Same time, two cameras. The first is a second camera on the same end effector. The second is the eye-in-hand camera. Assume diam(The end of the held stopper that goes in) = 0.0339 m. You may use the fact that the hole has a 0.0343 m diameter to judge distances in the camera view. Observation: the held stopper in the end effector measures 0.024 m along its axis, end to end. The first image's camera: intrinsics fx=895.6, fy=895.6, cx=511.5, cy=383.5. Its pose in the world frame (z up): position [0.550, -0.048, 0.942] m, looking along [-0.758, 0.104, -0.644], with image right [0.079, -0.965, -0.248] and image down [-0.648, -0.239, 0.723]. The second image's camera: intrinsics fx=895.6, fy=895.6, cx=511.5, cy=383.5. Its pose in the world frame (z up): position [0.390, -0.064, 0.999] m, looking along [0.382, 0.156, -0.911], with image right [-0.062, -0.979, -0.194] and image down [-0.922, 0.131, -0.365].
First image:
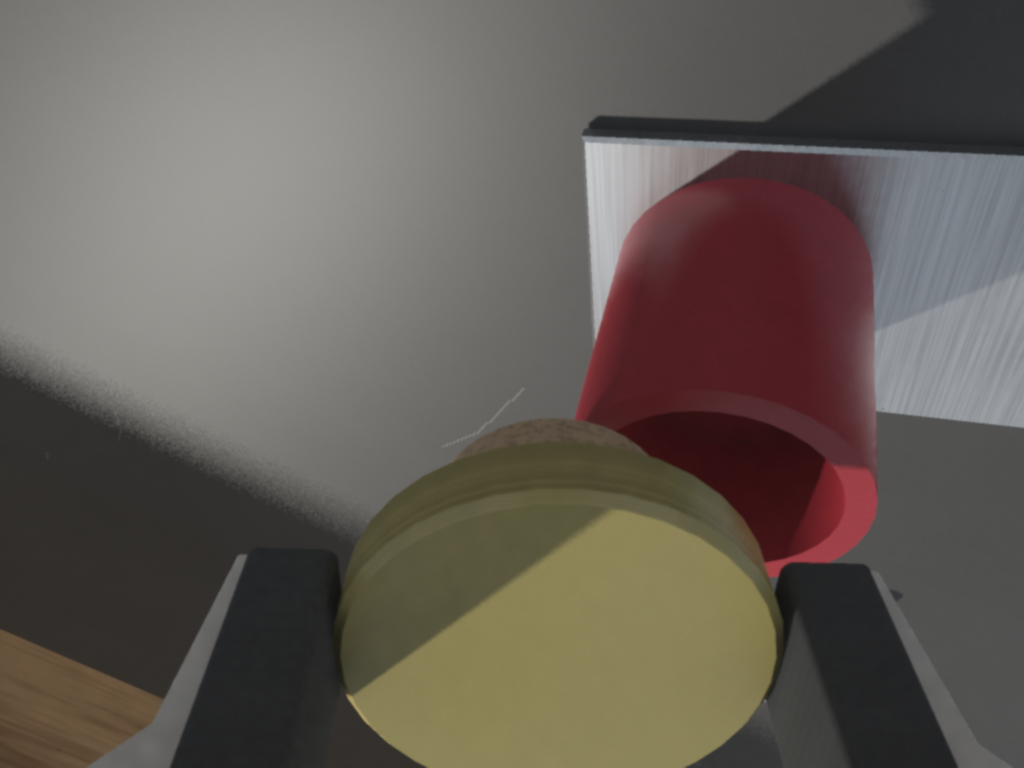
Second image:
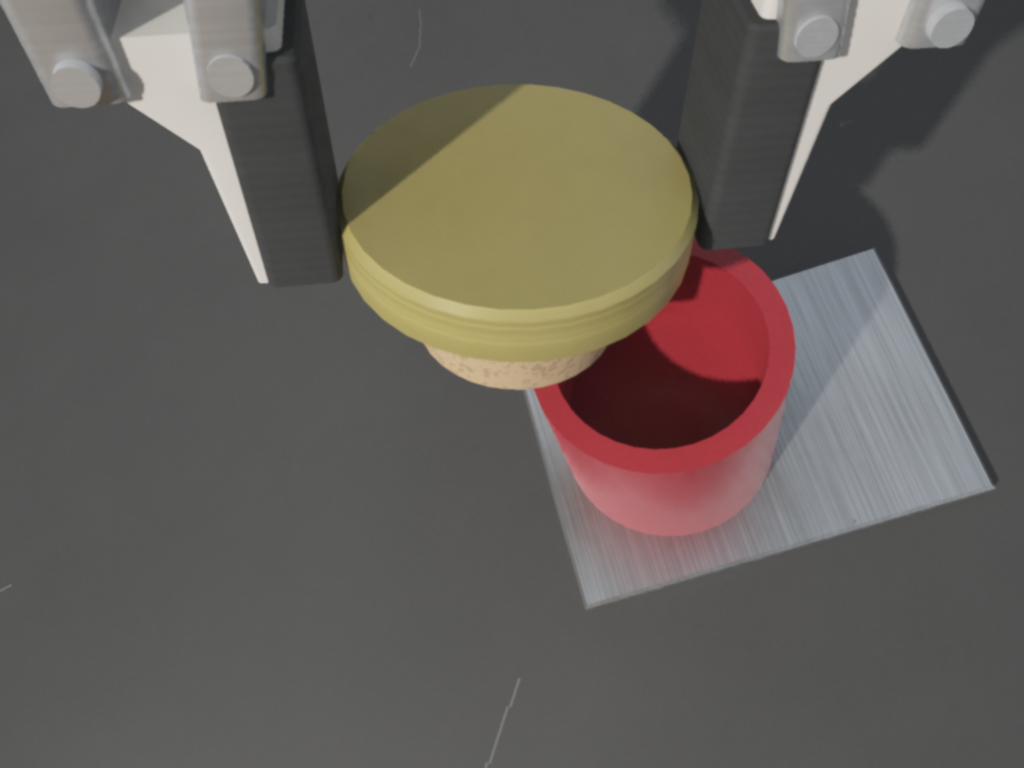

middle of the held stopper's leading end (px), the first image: x=551, y=514
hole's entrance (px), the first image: x=712, y=494
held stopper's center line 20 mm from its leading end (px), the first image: x=555, y=636
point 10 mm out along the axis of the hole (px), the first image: x=704, y=556
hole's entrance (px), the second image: x=657, y=346
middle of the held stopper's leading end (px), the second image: x=515, y=311
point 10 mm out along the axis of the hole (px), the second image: x=654, y=319
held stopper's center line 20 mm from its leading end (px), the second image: x=516, y=209
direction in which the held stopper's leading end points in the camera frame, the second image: [0.00, 0.63, 0.78]
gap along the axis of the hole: 12.0 mm
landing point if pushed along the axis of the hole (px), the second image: x=529, y=343
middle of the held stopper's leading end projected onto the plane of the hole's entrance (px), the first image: x=570, y=442
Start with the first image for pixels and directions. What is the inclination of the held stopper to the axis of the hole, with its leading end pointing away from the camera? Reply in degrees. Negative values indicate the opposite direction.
16
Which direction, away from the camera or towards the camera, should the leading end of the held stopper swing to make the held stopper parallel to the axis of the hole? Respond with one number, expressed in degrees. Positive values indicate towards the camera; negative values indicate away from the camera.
16
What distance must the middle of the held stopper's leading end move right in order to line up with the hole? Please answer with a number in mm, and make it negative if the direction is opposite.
20.2
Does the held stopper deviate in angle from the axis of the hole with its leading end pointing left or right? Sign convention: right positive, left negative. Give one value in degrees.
-13
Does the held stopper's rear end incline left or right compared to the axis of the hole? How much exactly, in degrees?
right, 13 deg
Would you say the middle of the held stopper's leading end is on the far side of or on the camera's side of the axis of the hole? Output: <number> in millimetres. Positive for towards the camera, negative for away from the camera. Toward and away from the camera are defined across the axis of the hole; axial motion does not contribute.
5.0
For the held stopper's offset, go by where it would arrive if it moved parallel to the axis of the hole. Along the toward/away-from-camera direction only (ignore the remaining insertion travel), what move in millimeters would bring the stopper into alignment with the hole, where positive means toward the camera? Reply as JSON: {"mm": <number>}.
{"mm": -5.0}
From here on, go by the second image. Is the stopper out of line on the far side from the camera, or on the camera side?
On the far side from the camera, 6.5 mm.
